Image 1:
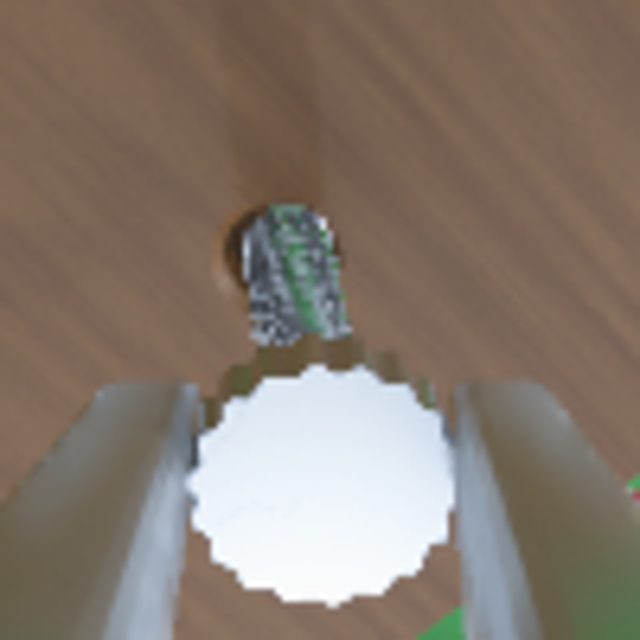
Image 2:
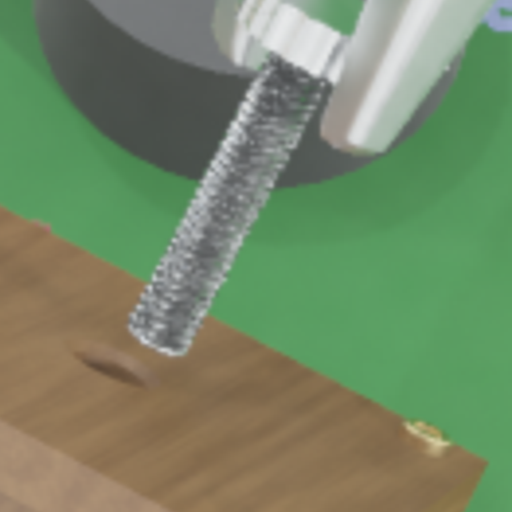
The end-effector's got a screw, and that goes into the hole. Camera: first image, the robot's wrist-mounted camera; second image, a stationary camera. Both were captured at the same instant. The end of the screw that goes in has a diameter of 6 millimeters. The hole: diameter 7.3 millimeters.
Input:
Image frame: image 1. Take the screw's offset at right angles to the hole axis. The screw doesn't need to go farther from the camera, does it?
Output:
Yes, it does.
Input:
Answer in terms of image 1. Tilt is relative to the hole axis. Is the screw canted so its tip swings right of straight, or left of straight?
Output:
Left
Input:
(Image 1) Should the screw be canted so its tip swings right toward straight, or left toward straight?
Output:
Right
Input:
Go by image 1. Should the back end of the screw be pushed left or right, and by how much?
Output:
Left, 5°
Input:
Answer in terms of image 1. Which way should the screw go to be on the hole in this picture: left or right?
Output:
left
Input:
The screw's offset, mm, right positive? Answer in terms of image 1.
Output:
0.7 mm
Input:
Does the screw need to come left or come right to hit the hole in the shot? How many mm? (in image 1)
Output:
Left, 0.7 mm
